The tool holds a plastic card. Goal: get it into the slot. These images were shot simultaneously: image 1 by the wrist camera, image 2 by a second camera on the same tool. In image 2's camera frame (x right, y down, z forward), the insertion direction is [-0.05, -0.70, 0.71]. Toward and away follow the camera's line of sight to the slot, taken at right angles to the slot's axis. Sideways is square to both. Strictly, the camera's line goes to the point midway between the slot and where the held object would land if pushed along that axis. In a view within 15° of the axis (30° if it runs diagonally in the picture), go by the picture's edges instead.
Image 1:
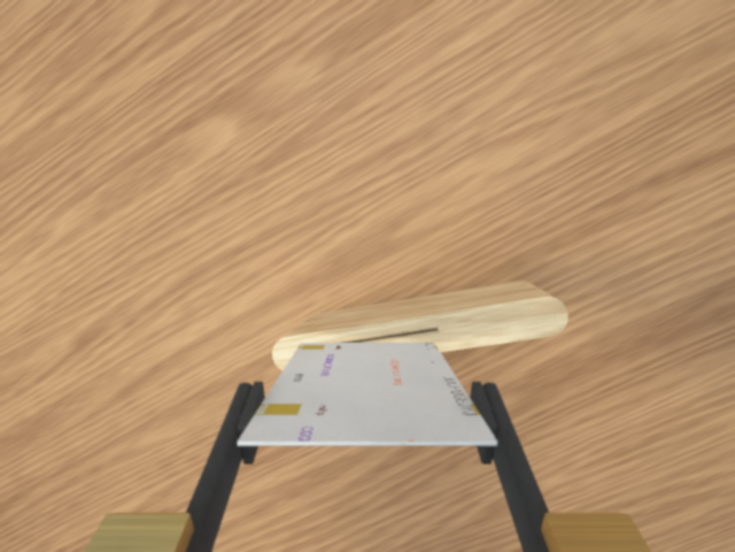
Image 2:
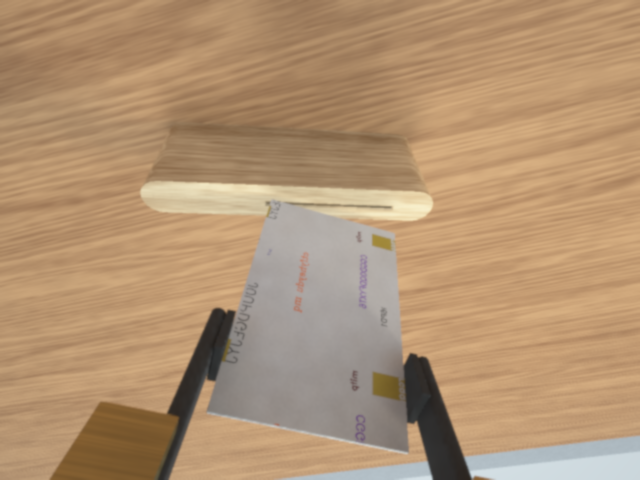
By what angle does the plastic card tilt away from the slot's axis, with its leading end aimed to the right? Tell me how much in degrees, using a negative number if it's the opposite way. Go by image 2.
8

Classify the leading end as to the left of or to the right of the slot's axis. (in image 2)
right

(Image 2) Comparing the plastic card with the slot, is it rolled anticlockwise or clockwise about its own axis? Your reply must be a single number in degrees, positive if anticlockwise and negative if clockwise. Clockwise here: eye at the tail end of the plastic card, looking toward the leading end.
-11

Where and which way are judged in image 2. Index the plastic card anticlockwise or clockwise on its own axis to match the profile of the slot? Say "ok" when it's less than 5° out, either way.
anticlockwise

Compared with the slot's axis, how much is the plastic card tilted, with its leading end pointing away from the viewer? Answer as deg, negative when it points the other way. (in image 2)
1

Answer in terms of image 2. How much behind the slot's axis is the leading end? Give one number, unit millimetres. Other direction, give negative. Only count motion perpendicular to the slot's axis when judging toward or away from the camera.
1
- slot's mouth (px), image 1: (372, 339)
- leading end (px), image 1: (367, 343)
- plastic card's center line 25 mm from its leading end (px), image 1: (367, 360)
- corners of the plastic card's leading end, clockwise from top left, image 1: (304, 342), (430, 342), (430, 344), (304, 344)
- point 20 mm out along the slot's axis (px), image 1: (365, 353)
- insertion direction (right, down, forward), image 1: [0.14, -0.12, 0.98]
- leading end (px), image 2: (334, 216)
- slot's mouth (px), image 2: (330, 205)
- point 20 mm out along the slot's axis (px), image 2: (333, 238)
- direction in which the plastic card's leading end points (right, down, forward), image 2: [0.10, -0.69, 0.72]
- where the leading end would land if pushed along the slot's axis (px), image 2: (332, 206)
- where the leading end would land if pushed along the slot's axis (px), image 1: (369, 339)

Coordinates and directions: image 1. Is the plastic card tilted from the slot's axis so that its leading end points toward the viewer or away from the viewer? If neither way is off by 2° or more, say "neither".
away
